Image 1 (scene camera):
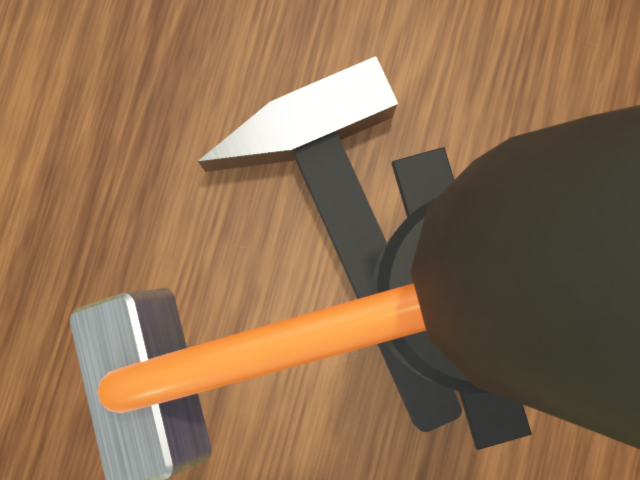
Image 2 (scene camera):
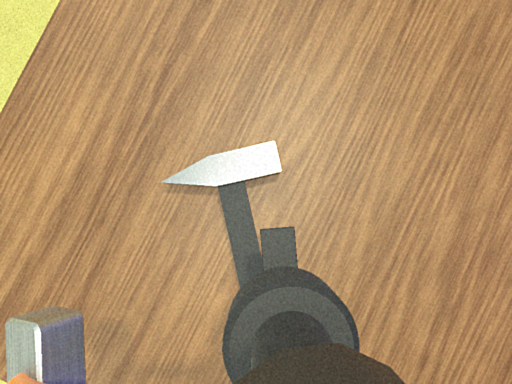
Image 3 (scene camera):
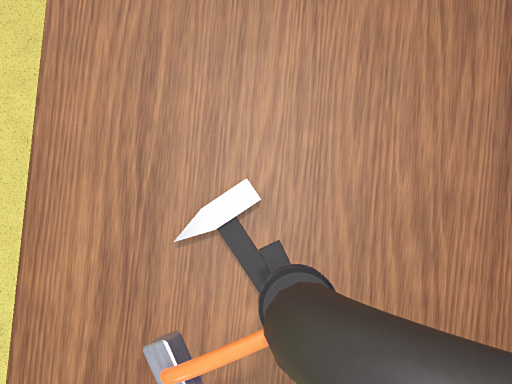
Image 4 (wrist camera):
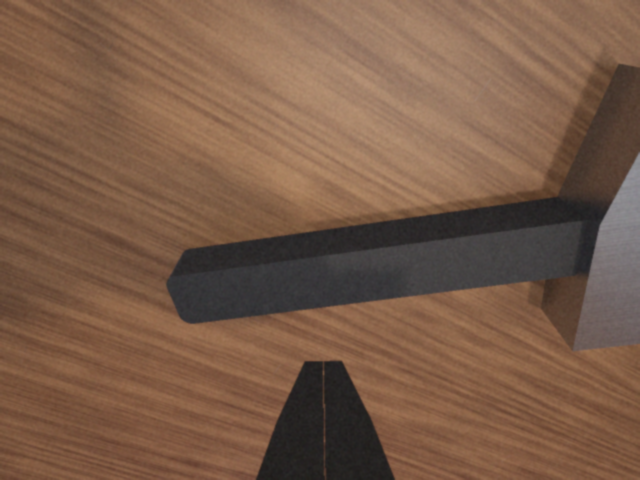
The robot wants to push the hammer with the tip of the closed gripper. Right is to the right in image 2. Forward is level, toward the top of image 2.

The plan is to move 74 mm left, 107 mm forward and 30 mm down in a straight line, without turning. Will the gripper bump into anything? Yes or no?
Yes
